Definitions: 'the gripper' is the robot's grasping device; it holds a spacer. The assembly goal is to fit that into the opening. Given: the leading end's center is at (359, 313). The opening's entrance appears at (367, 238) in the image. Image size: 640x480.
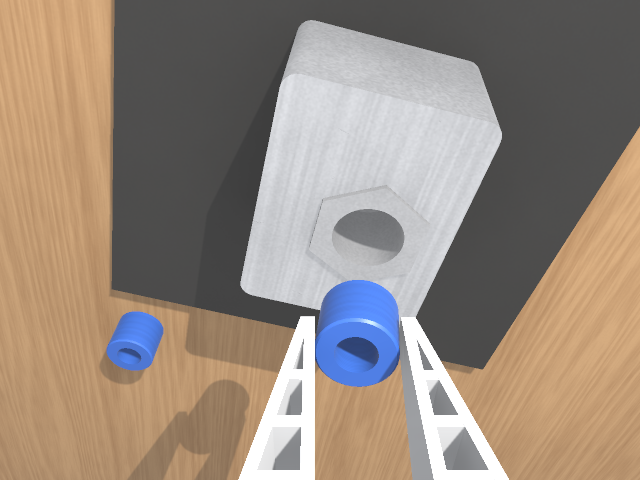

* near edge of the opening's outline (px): (368, 209)
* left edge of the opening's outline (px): (331, 237)
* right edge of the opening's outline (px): (404, 239)
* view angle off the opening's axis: 38°
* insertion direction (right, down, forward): [0.07, -0.62, 0.78]
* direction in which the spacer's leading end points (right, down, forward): [0.10, -0.46, 0.88]
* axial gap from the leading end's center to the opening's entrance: 21 mm
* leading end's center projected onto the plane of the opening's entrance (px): (361, 254)
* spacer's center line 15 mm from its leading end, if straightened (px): (357, 364)

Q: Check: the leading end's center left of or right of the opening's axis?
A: left

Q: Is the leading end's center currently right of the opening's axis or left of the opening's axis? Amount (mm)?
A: left, 2 mm

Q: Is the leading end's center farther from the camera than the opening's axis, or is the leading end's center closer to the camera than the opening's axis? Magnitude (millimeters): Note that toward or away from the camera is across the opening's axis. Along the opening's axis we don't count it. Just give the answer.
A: farther, 5 mm

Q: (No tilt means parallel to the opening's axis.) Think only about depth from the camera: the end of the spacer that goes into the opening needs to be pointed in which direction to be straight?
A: Toward the camera

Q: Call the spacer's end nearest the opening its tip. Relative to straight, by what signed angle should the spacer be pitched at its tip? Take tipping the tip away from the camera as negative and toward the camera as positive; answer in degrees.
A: +11°
